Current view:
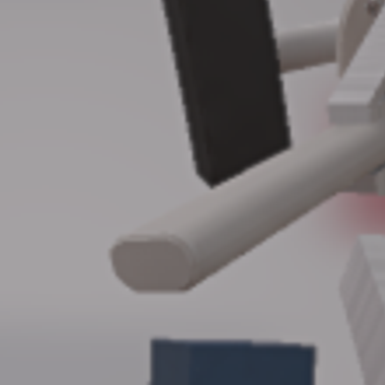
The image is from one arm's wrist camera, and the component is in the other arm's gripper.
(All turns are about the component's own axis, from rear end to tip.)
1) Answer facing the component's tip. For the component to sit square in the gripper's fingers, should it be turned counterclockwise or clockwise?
clockwise
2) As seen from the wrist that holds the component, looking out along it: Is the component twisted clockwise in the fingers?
yes
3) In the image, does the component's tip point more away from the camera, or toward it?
toward
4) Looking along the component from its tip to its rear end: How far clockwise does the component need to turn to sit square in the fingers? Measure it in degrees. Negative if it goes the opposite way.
7.8
